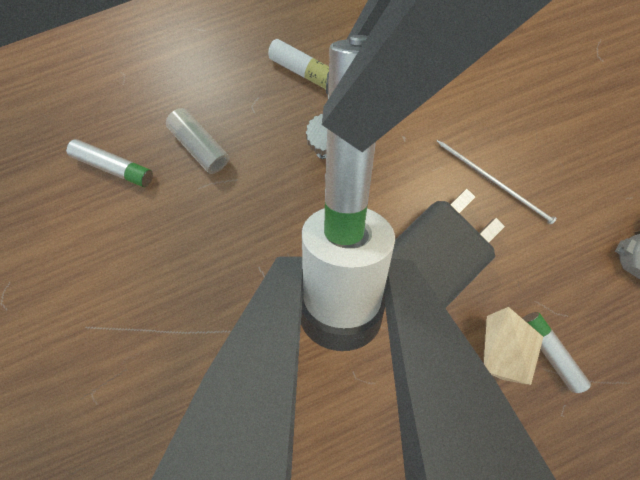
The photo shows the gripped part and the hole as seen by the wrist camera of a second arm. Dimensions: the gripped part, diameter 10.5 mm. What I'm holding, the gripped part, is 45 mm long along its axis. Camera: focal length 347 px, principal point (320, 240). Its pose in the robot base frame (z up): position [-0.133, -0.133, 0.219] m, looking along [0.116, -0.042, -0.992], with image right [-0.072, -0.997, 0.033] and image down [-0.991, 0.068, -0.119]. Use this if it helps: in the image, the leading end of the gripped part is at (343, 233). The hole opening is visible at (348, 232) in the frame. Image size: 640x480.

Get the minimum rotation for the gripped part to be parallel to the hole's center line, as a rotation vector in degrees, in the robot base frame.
[0, -2, 0]
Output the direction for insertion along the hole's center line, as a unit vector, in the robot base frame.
[-0.65, 0.04, -0.76]
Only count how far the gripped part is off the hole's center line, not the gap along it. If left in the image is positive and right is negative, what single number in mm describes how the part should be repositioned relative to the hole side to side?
-1 mm
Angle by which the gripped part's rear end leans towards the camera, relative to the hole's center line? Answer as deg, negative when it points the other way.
-2
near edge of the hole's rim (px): (347, 246)
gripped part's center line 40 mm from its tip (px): (356, 68)
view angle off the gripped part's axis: 51°
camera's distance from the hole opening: 9.3 cm
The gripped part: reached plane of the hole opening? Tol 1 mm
yes
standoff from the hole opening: 0 mm
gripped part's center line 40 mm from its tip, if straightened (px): (357, 71)
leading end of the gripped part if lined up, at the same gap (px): (348, 231)
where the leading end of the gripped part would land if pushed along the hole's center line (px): (343, 234)
